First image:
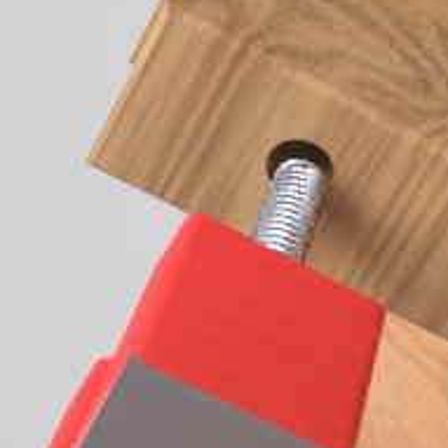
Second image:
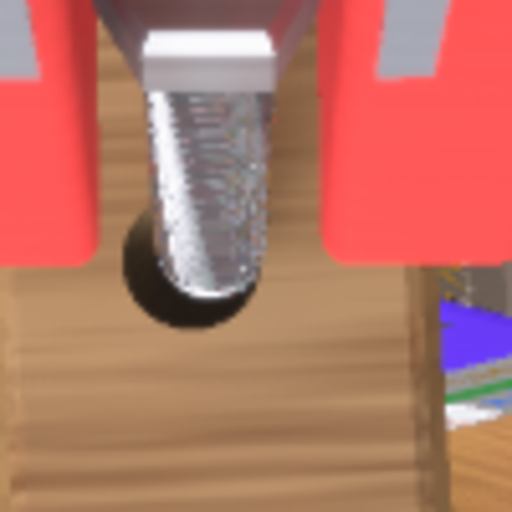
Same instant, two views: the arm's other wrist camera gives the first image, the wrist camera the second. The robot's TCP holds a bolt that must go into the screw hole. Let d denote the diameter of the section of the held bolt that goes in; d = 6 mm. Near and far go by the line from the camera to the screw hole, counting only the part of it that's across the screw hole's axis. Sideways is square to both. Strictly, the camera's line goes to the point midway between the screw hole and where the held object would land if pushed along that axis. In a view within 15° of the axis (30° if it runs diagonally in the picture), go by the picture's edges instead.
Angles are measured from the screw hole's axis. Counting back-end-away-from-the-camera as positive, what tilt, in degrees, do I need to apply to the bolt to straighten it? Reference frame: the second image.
-2 degrees
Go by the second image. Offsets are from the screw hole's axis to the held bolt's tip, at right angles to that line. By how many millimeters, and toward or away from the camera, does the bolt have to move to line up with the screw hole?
0.7 mm toward the camera.
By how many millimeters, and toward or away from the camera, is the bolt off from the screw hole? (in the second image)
0.7 mm away from the camera.
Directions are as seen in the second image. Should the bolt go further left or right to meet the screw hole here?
left
